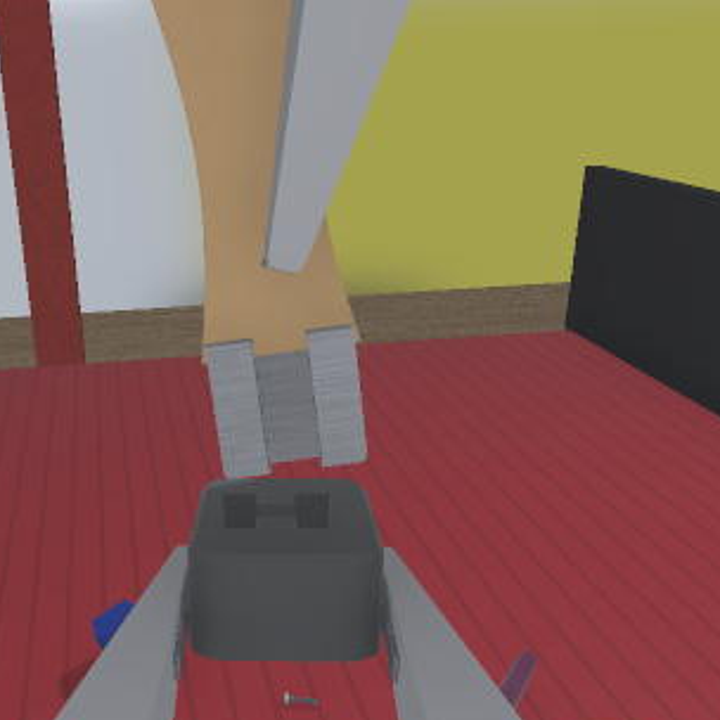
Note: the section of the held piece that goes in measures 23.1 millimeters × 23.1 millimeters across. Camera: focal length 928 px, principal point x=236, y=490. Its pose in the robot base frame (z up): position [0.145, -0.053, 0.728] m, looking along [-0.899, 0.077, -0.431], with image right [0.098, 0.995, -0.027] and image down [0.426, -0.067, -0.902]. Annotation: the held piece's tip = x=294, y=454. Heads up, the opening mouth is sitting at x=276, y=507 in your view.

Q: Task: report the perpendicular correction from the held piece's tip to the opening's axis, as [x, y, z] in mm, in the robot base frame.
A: [-30.4, 1.1, -4.1]
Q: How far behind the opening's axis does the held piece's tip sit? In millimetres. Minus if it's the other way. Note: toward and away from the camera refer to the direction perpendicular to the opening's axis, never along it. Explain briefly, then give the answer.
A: Tip at x=294, y=454, opening at x=276, y=507
Gap along the axis ≈ 20.1 mm
Pushed straight in, it lands at x=293, y=562
Its miss has a component of 54.6 px toward the viewer
Scale that way ≈ 1.79 px/mm
Offset = 54.6 / 1.79 = 30.5 mm
=> -30.5
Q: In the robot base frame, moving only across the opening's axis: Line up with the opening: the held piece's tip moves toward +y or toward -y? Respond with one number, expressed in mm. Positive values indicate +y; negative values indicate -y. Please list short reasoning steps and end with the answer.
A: Move to the right ≈ -3.4 mm, along [0.15, 0.99, -0.01]
Move away from the viewer ≈ 30.5 mm, along [-0.98, 0.14, -0.14]
y: -3.4 × 0.99 + 30.5 × 0.14 = 0.9 mm
=> +0.9
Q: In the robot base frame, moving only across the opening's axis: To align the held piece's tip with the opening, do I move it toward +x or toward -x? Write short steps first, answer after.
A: Move to the right ≈ -3.4 mm, along [0.15, 0.99, -0.01]
Move away from the viewer ≈ 30.5 mm, along [-0.98, 0.14, -0.14]
x: -3.4 × 0.15 + 30.5 × -0.98 = -30.4 mm
=> -x
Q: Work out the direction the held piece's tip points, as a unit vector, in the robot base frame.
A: [0.18, 0.10, -0.98]
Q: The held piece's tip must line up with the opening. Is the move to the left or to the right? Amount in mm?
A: left, 3.4 mm
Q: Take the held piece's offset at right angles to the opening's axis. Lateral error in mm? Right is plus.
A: 3.4 mm
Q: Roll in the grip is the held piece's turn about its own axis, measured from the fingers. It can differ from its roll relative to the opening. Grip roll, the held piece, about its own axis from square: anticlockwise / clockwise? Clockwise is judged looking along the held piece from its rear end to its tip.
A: clockwise
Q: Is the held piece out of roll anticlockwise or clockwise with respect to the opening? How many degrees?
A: 0°
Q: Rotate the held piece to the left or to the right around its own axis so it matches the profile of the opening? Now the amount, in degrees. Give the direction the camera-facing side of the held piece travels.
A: 0°
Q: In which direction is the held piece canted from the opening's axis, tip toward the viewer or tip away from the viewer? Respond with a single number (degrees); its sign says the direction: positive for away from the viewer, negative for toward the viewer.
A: -2
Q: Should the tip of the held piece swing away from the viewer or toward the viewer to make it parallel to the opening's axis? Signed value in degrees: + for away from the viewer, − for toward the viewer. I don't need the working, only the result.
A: +2
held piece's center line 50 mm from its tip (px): x=254, y=149
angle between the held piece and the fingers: 21°
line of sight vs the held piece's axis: 76°
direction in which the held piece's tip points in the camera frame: [0.14, 0.95, 0.27]
